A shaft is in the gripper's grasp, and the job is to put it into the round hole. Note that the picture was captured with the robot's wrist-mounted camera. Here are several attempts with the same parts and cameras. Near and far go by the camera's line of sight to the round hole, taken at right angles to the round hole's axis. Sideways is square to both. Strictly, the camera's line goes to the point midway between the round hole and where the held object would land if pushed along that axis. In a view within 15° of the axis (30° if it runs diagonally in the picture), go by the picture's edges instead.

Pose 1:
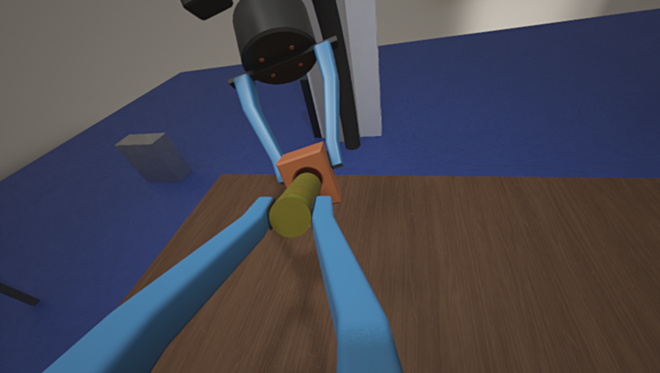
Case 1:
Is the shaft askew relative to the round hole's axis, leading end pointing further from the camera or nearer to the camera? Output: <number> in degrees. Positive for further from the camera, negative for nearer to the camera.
8
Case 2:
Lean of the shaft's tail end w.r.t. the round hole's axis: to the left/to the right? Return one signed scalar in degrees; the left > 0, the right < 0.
3
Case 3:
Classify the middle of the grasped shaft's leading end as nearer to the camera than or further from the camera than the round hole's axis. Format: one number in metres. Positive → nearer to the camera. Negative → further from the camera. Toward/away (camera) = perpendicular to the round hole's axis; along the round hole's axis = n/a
-0.0002
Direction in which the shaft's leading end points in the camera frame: [0.04, -0.24, 0.97]
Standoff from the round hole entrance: 0.0092 m

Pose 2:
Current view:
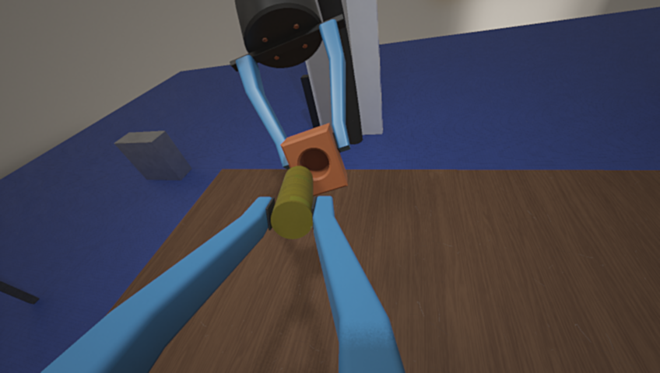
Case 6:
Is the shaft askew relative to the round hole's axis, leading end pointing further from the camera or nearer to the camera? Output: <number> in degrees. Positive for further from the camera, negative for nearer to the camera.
4
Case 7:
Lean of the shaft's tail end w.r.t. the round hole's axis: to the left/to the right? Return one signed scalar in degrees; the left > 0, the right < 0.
-5
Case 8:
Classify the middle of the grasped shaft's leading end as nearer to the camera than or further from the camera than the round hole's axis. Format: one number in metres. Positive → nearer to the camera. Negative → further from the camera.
-0.0158
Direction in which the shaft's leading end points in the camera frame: [-0.06, -0.34, 0.94]
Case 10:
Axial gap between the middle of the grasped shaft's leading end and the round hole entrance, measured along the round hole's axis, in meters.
Unclear from this far: roughly 0.0000 to 0.0110 m. A closer look would help.

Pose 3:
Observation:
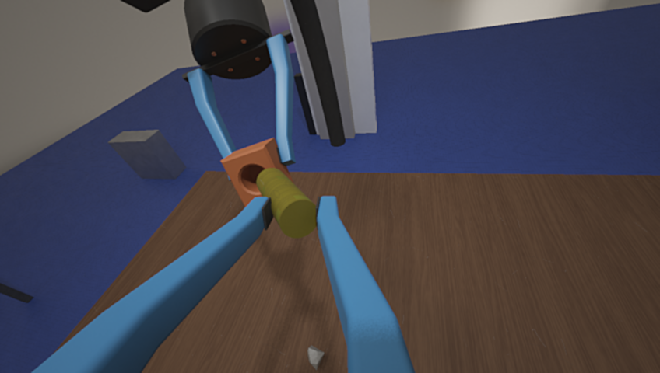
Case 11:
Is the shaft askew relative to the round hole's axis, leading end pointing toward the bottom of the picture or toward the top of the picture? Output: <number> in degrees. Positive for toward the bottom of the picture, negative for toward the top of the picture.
3
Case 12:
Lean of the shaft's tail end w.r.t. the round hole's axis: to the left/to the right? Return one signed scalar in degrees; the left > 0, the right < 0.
-27
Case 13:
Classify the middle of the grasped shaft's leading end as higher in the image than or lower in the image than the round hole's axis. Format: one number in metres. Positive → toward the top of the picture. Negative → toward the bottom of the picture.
0.0020
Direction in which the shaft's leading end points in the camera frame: [-0.42, -0.31, 0.85]
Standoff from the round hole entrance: 0.0094 m

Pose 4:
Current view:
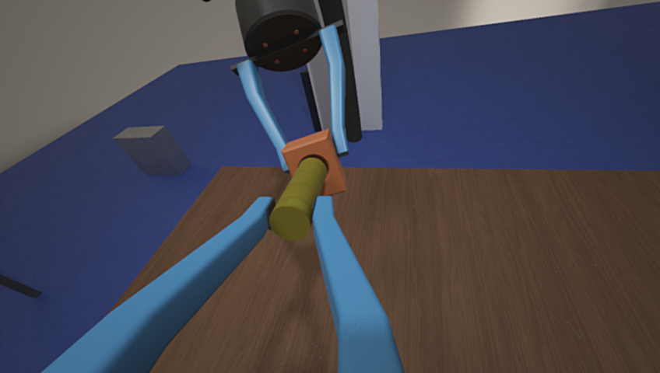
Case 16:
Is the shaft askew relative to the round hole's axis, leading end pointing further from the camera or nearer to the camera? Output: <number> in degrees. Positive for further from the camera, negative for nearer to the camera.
-5
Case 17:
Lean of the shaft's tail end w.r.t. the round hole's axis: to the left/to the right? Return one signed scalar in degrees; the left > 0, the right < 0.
3
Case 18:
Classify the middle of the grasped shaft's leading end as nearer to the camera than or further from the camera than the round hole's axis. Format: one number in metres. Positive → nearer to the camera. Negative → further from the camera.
0.0023
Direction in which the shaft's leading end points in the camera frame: [0.12, -0.46, 0.88]
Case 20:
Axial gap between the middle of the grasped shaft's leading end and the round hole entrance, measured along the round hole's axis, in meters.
Unclear from this far: roughly 0.0000 to 0.0150 m. A closer look would help.

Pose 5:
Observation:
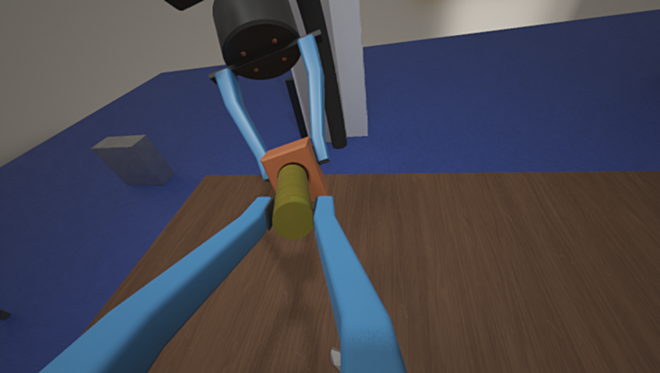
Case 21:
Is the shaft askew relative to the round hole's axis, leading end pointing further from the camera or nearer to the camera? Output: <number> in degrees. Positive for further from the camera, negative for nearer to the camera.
3
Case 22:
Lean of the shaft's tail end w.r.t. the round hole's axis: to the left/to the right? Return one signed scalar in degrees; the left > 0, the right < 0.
-7
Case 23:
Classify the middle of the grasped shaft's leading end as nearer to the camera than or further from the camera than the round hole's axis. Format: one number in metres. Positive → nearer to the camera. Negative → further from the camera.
0.0016
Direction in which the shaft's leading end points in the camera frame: [-0.15, -0.36, 0.92]
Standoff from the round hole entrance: 0.0048 m

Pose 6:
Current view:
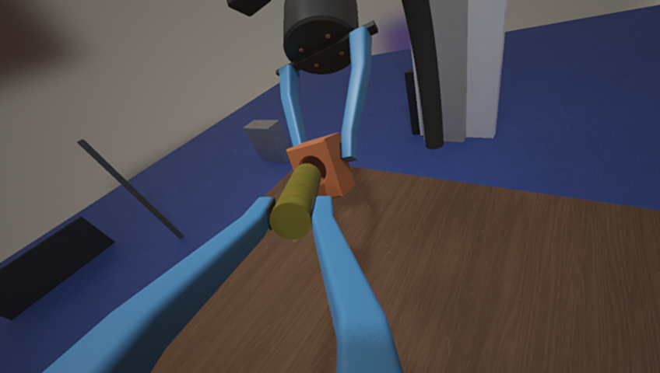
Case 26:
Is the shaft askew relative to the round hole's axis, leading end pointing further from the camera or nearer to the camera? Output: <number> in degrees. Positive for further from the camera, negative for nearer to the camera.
20
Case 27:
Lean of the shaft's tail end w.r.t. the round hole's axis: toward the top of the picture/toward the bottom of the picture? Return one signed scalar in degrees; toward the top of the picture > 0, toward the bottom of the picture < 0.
-13
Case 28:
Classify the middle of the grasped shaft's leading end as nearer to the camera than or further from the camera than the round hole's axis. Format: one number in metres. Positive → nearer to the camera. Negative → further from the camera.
0.0016
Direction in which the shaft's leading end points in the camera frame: [0.04, -0.38, 0.93]
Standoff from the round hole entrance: 0.0135 m

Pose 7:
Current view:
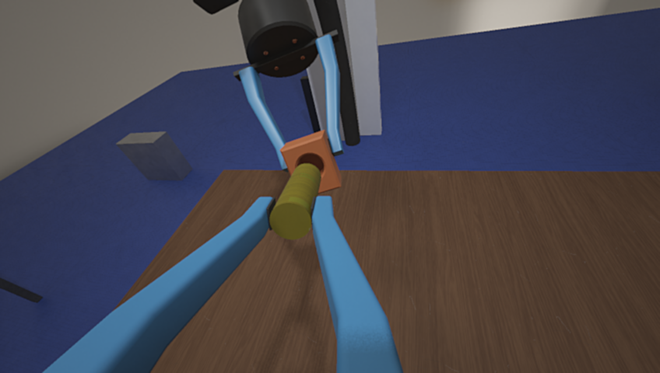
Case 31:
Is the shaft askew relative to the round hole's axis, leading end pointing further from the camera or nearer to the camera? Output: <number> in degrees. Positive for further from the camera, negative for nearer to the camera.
0
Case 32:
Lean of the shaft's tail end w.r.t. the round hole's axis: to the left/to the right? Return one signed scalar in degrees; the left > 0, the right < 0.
0
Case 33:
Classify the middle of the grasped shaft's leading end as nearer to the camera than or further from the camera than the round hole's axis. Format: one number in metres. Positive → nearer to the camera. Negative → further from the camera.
0.0000
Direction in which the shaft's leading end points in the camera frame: [0.04, -0.38, 0.93]
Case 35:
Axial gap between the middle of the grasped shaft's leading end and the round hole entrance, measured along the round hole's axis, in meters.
Unclear from this far: roughly 0.0070 to 0.0320 m. A closer look would help.

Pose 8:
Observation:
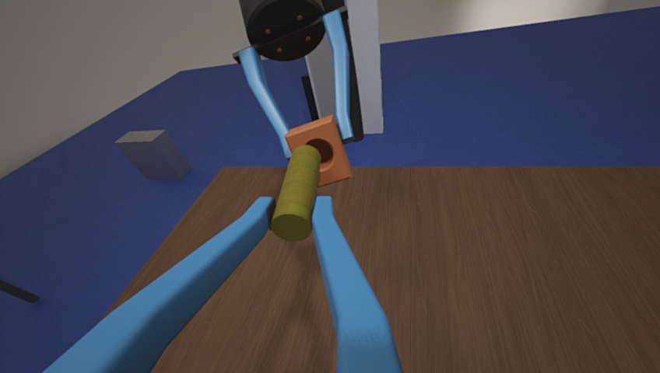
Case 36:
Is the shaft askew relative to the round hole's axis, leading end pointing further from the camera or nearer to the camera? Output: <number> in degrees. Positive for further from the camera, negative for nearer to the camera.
-16
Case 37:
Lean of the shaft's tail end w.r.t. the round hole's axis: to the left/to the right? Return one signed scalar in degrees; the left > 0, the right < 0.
-7
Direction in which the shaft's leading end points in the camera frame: [0.04, -0.64, 0.77]
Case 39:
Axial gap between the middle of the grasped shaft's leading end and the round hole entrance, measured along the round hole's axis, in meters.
Unclear from this far: roughly 0.0000 to 0.0150 m. A closer look would help.
